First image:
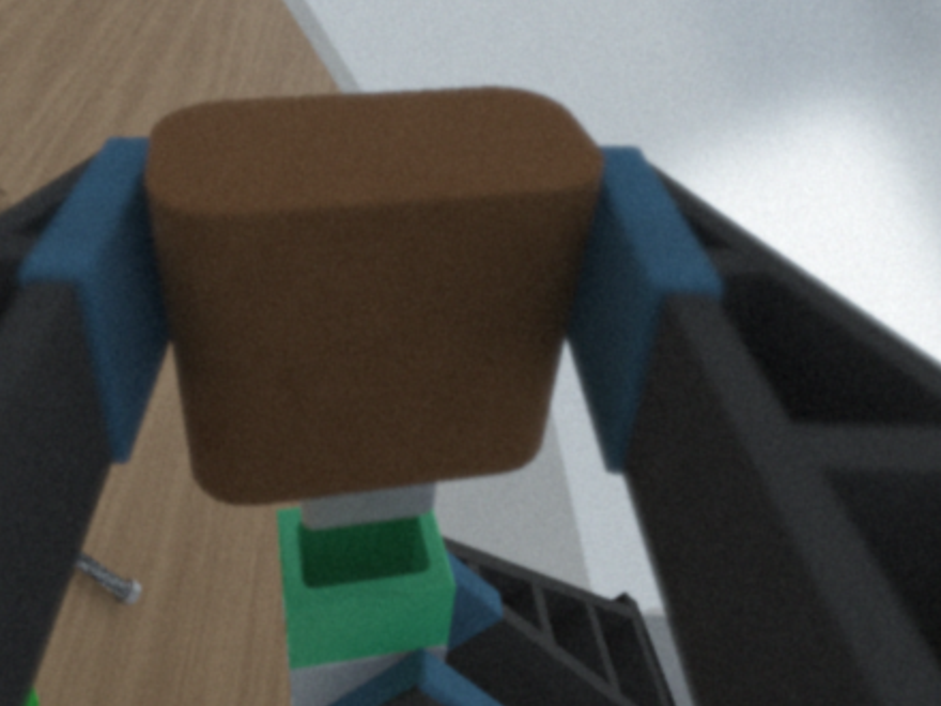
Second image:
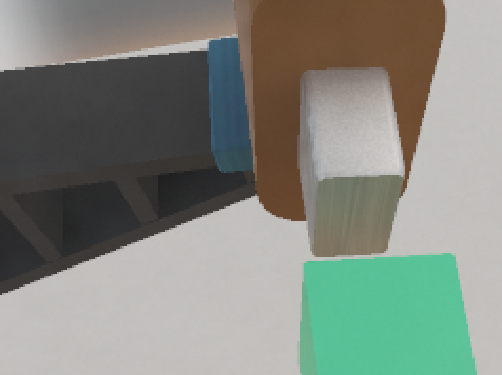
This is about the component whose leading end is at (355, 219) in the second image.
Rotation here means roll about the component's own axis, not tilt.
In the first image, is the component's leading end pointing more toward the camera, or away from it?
away
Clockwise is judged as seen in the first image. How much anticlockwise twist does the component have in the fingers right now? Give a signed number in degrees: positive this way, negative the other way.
+10.8
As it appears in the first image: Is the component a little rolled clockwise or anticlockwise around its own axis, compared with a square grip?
anticlockwise
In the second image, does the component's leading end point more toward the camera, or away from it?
toward
